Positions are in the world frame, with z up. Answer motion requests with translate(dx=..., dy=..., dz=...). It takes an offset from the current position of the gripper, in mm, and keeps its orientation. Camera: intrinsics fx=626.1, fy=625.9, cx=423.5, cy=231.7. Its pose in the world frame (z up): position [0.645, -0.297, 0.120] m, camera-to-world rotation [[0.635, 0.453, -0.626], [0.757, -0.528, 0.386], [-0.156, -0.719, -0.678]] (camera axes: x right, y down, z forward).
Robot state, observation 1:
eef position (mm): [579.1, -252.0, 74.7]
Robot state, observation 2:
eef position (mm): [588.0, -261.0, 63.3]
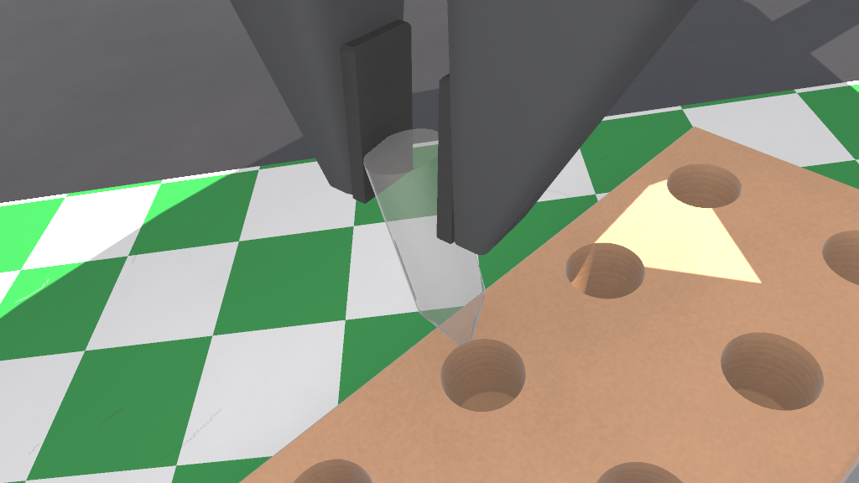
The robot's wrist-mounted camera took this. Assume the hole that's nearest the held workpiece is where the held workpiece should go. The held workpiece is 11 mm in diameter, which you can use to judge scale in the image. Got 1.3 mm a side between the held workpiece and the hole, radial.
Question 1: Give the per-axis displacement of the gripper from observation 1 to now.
[8.9, -9.0, -11.4]
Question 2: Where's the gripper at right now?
[588.0, -261.0, 63.3]
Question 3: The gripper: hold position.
translate(dx=0.0, dy=0.0, dz=0.0)
